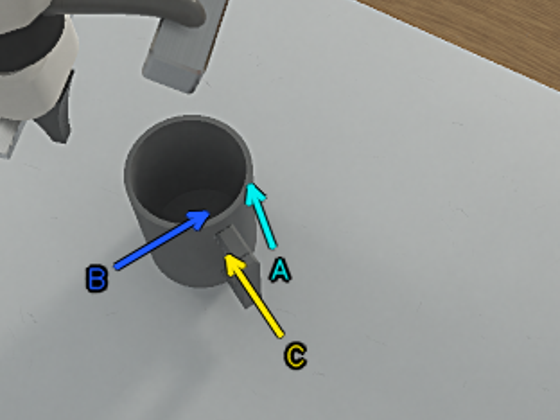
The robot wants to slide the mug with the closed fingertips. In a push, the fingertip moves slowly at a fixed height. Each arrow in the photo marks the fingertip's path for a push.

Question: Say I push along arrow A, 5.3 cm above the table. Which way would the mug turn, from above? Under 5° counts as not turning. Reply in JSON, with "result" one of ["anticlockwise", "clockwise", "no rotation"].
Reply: {"result": "anticlockwise"}
